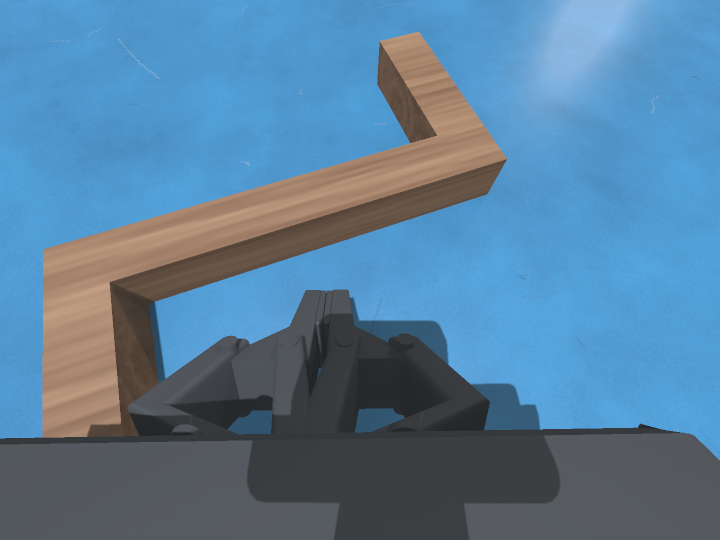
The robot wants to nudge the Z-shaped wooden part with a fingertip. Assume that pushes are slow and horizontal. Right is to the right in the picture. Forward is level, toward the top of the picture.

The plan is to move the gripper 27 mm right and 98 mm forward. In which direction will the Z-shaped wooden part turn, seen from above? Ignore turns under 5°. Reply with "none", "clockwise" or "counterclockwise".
counterclockwise

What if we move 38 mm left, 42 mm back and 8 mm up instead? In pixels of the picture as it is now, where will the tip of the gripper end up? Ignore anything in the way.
(179, 449)

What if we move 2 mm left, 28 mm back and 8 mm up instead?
(313, 396)

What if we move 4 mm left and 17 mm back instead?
(314, 361)
